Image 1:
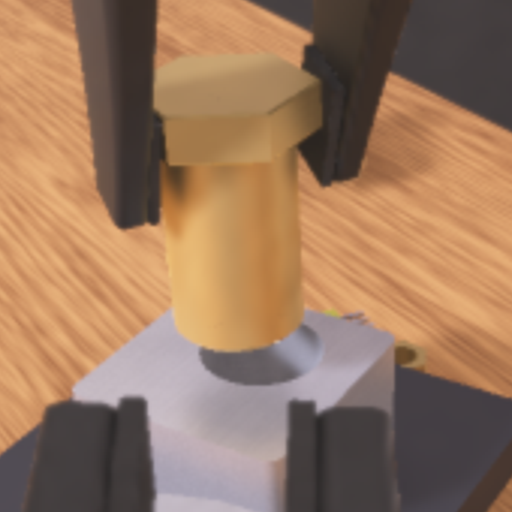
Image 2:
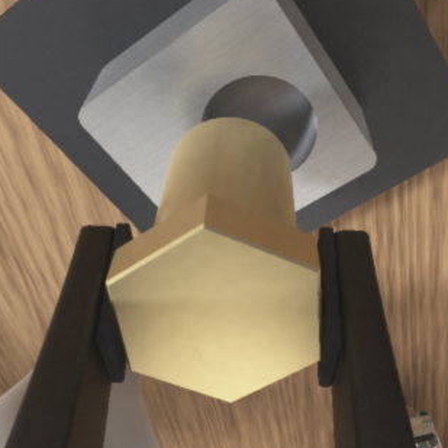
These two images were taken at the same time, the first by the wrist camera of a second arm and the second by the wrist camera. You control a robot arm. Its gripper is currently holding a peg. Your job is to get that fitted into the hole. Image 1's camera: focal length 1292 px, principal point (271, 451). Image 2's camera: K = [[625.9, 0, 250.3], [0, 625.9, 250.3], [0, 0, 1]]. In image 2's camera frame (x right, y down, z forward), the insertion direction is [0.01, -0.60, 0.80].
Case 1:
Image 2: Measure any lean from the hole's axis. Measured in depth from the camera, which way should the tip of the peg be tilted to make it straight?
Toward the camera
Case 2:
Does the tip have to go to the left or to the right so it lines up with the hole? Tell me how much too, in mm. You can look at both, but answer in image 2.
Right, 6.2 mm
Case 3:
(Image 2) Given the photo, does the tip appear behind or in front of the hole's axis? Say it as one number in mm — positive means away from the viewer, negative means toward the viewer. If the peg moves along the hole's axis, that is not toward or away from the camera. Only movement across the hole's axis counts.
4.5
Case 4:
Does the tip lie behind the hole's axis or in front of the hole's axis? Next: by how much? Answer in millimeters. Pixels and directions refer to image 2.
Behind, 4.5 mm
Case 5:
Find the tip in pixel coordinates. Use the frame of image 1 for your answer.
(239, 321)
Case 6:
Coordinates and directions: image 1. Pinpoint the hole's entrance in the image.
(261, 350)
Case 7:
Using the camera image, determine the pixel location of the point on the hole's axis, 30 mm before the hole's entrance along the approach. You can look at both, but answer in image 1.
(255, 228)
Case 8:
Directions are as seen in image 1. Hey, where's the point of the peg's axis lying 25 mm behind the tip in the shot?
(231, 212)
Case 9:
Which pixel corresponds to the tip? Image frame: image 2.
(230, 171)
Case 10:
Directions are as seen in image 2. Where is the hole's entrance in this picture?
(258, 131)
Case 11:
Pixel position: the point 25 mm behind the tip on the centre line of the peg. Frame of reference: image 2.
(225, 232)
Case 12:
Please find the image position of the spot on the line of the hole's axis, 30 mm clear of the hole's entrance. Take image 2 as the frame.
(258, 199)
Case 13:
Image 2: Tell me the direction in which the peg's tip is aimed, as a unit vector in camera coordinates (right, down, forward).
[0.01, -0.57, 0.82]
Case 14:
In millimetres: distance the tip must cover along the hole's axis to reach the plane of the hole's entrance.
11.6 mm
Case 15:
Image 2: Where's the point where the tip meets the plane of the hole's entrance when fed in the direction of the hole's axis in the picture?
(232, 147)
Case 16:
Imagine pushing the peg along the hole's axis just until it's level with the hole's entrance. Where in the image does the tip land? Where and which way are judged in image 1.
(242, 367)
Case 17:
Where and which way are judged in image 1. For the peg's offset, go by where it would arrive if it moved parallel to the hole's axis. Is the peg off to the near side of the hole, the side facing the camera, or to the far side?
near
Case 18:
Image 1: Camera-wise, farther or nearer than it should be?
Nearer
